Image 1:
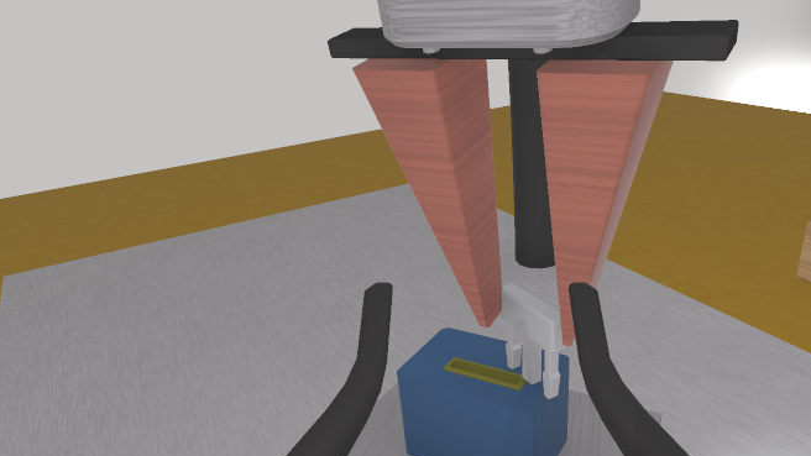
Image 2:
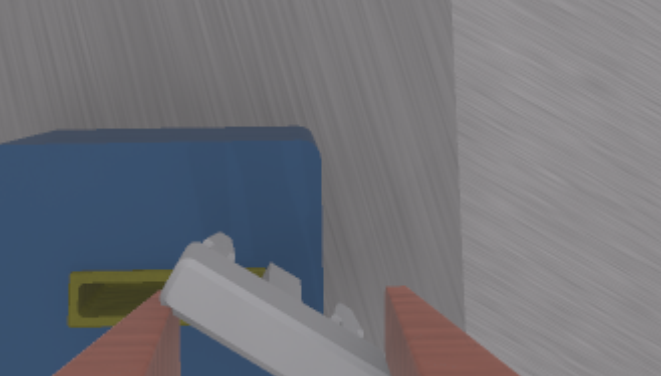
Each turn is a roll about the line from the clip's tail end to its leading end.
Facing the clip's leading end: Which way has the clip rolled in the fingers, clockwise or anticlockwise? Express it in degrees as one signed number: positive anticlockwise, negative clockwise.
30.2
